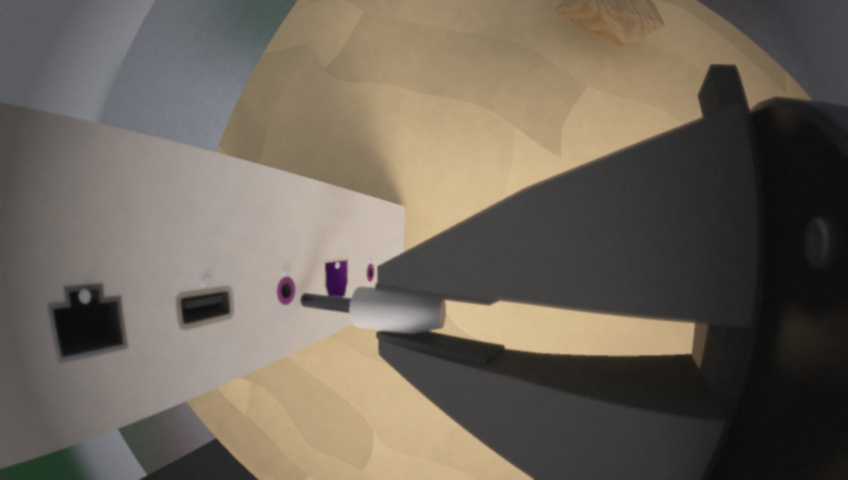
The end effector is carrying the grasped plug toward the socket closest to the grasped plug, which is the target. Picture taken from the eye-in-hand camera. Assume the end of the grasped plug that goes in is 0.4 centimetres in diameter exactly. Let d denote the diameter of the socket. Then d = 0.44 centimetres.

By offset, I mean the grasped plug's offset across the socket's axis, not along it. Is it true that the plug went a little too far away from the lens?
Yes
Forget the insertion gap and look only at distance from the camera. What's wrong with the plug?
Too far from the camera.
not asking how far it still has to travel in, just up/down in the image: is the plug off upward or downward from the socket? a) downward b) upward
a
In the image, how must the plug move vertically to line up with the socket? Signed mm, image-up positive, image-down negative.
+1.8 mm
